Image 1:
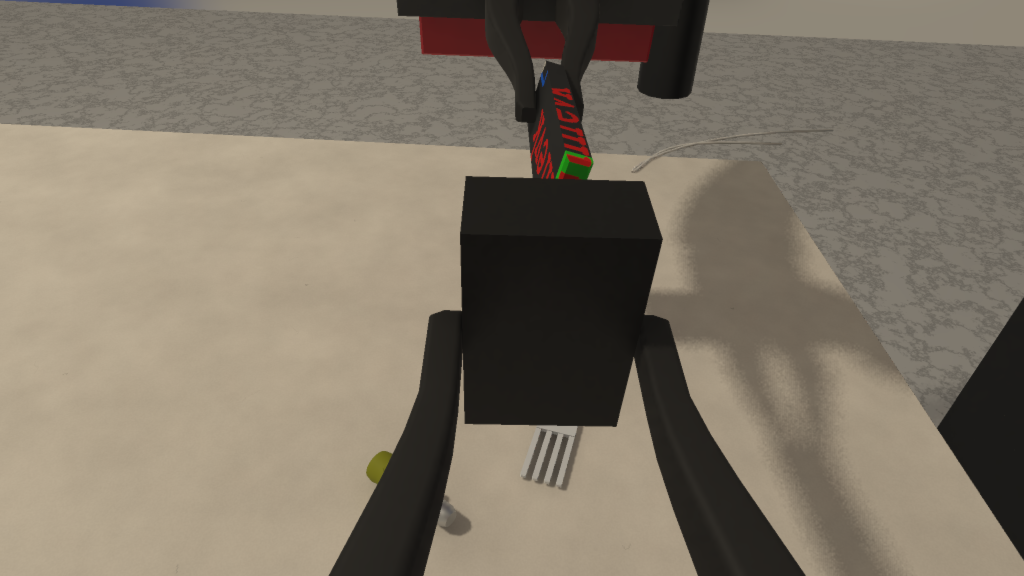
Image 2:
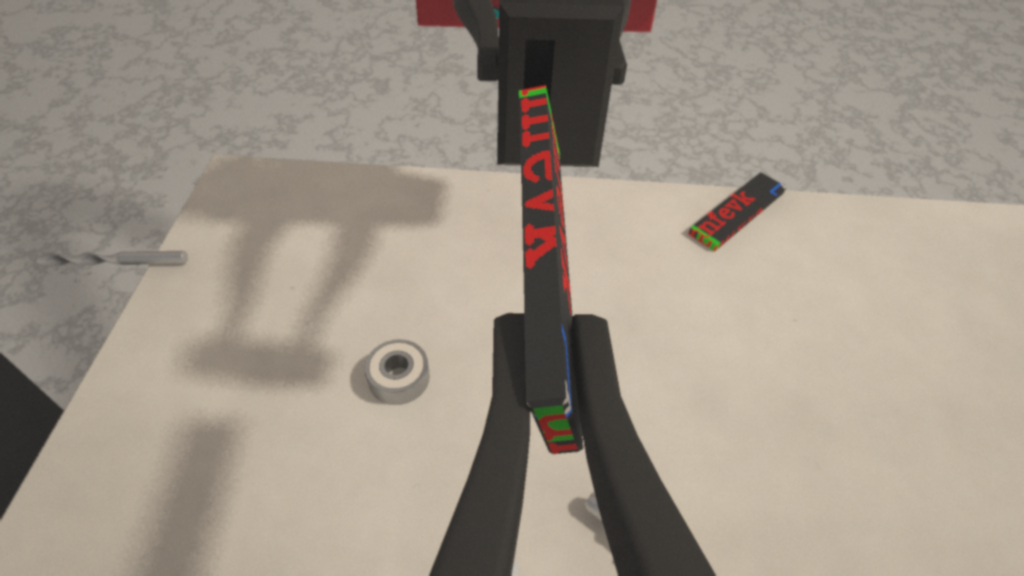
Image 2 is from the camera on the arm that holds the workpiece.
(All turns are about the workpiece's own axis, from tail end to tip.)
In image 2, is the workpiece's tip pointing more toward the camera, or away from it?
Away
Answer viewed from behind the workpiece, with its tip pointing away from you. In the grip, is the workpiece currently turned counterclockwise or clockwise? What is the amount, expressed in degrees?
14° counterclockwise
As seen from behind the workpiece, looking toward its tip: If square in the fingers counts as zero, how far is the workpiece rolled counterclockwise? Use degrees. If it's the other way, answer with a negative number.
14
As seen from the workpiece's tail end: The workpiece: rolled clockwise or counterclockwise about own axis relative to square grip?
Counterclockwise
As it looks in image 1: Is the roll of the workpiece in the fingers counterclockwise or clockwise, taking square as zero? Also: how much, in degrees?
14° clockwise
